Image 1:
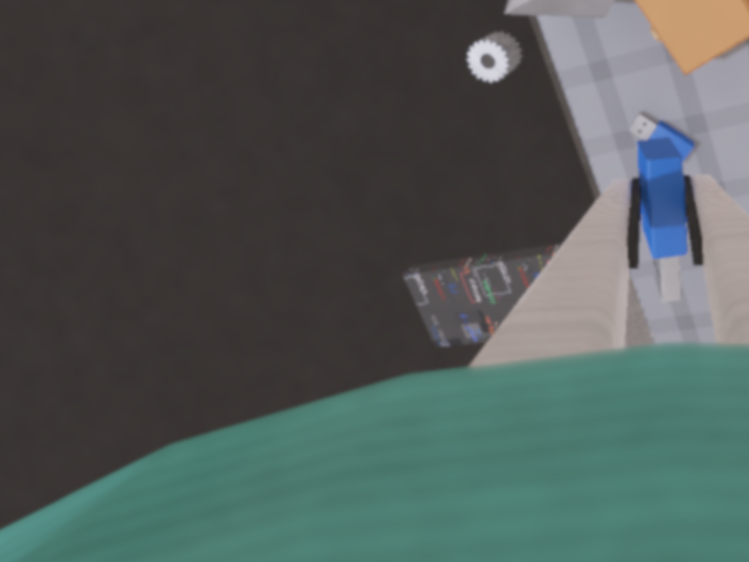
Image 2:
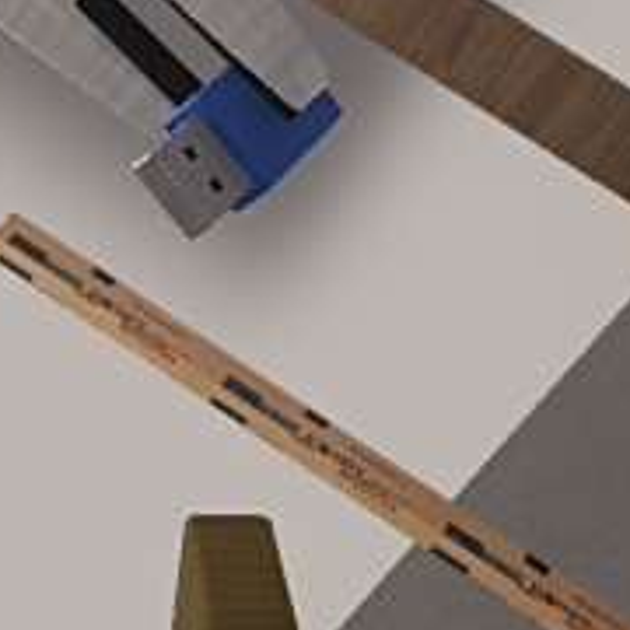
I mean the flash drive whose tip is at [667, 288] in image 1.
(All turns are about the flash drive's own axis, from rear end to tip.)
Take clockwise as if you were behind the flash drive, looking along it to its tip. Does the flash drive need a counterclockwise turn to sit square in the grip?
no
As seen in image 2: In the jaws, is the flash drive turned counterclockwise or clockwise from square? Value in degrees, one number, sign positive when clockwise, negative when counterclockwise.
9.2
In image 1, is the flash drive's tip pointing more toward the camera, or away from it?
away
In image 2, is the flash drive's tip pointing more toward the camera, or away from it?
toward
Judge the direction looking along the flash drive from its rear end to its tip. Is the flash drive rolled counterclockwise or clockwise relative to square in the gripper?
counterclockwise
